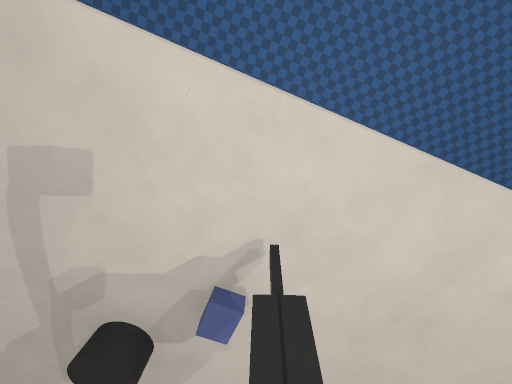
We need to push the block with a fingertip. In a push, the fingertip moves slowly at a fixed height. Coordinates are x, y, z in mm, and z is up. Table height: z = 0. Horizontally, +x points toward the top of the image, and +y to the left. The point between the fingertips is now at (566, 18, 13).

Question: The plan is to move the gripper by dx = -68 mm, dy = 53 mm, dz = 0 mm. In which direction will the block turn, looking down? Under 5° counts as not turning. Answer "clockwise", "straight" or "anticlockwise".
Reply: anticlockwise

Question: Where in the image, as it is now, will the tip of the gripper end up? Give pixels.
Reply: (212, 315)
